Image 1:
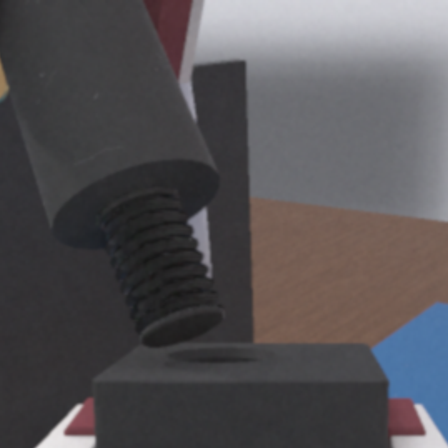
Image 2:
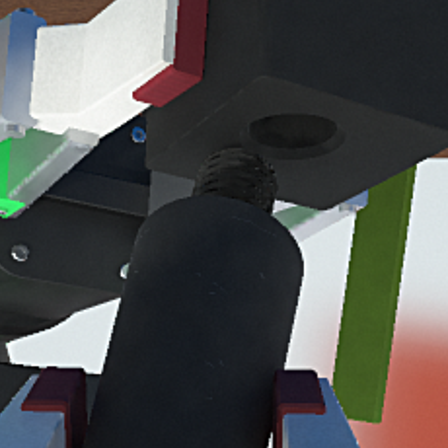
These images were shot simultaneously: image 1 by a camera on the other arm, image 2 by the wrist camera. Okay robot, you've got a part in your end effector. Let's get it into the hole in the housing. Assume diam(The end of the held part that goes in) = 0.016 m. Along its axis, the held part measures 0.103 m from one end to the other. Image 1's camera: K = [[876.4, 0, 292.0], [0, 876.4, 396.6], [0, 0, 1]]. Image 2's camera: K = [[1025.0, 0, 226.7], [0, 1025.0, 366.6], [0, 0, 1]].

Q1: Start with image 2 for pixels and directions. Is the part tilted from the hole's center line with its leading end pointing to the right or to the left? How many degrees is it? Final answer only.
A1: right, 7°
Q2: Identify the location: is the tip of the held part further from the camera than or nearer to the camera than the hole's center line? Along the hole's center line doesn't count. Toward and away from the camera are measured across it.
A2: further
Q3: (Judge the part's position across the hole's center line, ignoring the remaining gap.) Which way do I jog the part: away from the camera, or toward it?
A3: toward
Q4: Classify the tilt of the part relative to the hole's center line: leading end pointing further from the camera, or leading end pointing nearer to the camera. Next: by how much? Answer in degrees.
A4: further, 29°
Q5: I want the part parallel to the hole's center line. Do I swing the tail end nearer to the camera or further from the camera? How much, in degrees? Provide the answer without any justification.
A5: further, 29°
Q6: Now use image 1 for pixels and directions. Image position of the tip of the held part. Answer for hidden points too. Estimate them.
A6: (183, 330)
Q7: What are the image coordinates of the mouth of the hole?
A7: (221, 354)
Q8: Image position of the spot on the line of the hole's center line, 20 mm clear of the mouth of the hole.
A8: (220, 245)
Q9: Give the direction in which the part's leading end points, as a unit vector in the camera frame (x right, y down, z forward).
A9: [0.36, 0.92, -0.16]
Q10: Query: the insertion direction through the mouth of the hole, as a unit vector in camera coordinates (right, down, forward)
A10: [0.00, 0.98, 0.19]
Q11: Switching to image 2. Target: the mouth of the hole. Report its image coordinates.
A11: (292, 137)
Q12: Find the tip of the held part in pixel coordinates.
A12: (238, 178)
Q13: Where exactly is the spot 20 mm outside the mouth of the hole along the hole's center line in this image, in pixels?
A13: (292, 237)
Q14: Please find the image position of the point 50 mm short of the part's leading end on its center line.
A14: (193, 371)
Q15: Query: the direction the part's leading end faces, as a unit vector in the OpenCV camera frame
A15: [0.15, -0.75, 0.64]
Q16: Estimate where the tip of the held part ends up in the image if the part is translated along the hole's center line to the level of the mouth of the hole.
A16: (238, 151)
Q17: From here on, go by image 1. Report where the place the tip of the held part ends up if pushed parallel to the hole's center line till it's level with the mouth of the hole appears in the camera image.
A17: (184, 363)
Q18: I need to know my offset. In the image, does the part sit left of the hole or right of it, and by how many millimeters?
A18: Left of it, 6.7 mm
